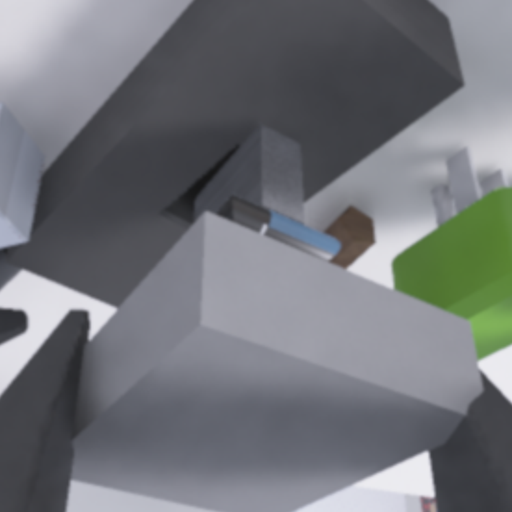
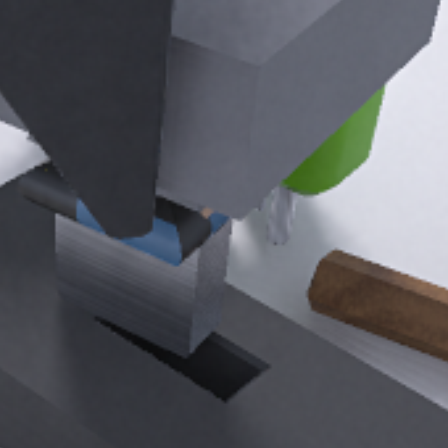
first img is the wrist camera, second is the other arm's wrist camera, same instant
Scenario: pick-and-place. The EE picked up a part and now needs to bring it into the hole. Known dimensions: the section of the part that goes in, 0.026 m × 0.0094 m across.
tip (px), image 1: (245, 170)
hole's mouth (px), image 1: (216, 192)
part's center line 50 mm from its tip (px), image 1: (244, 382)
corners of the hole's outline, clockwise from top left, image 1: (163, 213), (238, 148), (273, 170), (197, 230)
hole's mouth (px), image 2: (180, 342)
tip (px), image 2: (137, 313)
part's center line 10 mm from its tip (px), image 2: (139, 263)
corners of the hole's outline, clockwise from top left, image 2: (101, 318), (140, 291), (263, 366), (225, 397)
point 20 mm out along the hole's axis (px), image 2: (191, 238)
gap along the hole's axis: 0.3 mm
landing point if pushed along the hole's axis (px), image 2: (137, 314)
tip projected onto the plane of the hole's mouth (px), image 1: (245, 169)

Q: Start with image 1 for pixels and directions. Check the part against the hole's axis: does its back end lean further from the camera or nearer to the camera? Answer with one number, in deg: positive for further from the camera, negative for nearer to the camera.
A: -1

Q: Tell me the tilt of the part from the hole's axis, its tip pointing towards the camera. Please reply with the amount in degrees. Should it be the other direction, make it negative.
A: -1

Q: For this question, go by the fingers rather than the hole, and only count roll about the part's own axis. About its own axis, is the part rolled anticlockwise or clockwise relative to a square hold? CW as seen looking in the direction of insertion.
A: clockwise

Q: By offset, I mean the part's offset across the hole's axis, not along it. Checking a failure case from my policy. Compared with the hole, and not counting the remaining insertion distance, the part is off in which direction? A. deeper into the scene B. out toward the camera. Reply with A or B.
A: B

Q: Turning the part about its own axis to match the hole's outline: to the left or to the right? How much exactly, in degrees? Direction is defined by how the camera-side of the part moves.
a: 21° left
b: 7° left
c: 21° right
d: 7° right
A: d

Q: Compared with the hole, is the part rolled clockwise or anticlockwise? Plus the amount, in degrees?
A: anticlockwise, 7°

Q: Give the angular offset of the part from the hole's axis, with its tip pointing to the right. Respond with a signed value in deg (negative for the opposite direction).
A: 0

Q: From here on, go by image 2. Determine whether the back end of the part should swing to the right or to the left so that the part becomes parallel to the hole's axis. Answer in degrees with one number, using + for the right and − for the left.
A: 1

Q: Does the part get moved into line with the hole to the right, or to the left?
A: right
